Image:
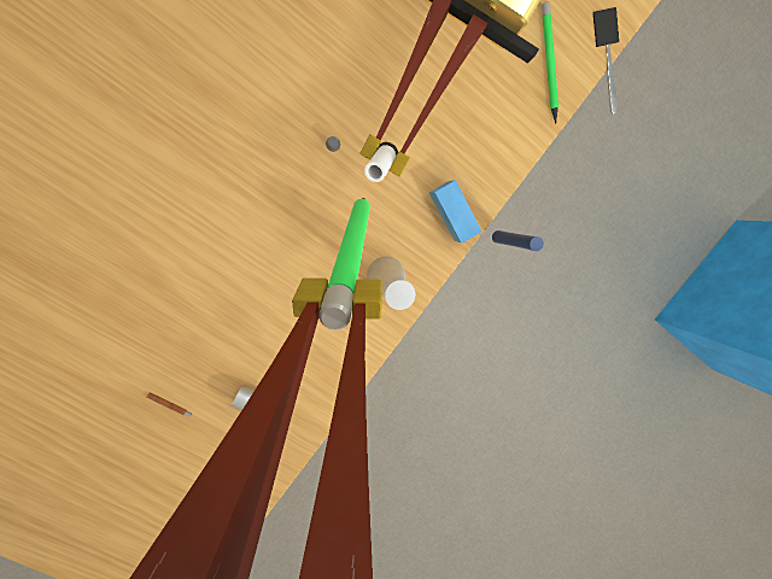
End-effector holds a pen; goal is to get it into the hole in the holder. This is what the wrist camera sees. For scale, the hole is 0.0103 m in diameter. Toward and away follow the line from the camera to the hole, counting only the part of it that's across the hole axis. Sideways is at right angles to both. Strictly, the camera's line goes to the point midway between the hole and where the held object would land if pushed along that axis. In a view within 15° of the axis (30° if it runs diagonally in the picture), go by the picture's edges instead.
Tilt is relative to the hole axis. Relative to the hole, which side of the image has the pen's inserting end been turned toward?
Left

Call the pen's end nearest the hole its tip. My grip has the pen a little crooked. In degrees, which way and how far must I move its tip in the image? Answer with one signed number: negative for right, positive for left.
-5°

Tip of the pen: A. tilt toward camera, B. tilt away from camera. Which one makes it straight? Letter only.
A

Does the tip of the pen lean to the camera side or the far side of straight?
It leans to the far side, by 21°.

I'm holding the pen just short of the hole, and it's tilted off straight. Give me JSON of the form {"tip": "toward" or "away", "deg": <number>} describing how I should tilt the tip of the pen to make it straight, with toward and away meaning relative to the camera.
{"tip": "toward", "deg": 21}

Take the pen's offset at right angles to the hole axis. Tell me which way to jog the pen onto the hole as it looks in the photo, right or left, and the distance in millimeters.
Left, 3.4 millimeters

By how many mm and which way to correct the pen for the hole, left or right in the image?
3.4 mm left

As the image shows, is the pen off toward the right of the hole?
Yes

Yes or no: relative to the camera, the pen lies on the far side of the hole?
No
